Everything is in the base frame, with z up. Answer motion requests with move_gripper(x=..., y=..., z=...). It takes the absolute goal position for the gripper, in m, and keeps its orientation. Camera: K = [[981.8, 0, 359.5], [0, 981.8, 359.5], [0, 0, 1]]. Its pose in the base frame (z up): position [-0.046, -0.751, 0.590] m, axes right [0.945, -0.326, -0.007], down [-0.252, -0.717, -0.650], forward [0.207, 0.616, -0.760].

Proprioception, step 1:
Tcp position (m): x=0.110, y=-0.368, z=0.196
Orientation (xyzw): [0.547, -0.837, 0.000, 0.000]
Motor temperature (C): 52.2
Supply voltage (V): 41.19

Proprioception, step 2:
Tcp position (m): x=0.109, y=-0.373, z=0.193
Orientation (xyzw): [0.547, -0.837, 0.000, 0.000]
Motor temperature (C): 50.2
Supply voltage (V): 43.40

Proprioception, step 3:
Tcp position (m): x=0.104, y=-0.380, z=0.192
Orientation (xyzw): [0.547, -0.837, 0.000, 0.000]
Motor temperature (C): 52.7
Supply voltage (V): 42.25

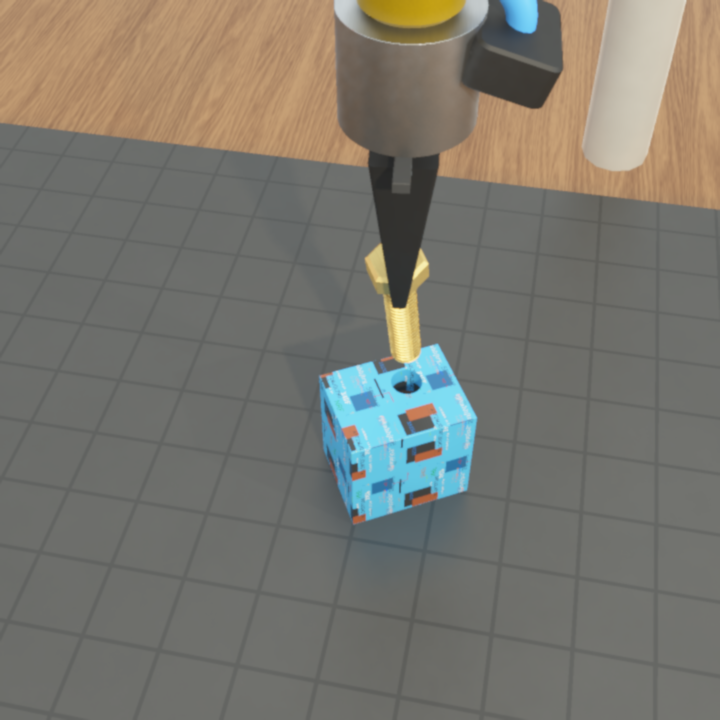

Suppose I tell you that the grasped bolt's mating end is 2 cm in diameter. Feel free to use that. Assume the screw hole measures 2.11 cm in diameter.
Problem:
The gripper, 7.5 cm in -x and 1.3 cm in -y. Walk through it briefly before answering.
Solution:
Now at x=0.104, y=-0.380, z=0.192
Move by x=-0.075, y=-0.013, z=0.000
x: 0.104 - 0.075 = 0.029
y: -0.380 - 0.013 = -0.393
z: 0.192 + 0.000 = 0.192
Final answer: move_gripper(x=0.029, y=-0.393, z=0.192)
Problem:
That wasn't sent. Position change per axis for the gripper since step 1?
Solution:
x=-0.006, y=-0.012, z=-0.004
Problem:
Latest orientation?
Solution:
[0.547, -0.837, 0.000, 0.000]
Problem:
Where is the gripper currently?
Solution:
x=0.104, y=-0.380, z=0.192
